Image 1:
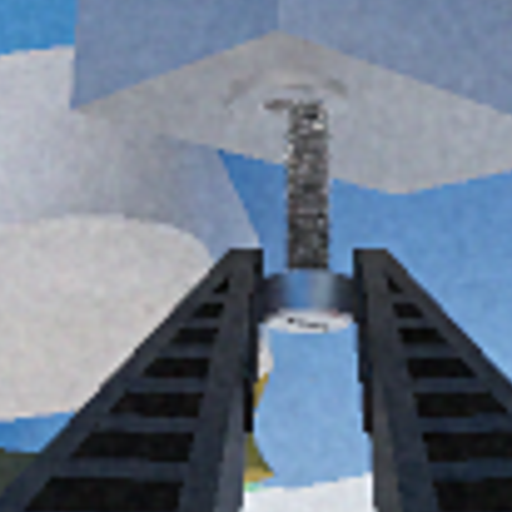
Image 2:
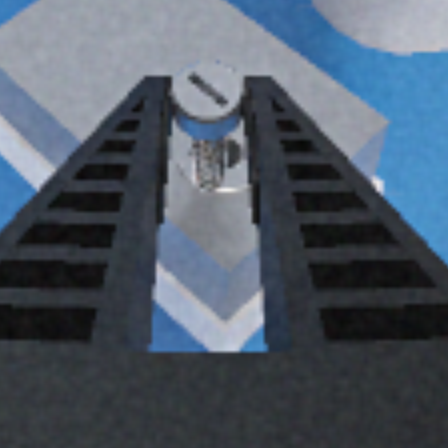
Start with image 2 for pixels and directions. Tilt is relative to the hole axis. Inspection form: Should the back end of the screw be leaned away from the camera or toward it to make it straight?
The back end should be leaned 5° away from the camera.
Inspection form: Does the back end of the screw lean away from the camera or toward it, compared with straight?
The back end leans 5° toward the camera.
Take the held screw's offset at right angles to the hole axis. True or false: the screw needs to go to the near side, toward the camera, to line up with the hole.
False
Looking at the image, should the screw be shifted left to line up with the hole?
No
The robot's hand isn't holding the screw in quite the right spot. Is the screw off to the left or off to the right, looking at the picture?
It's off to the left.
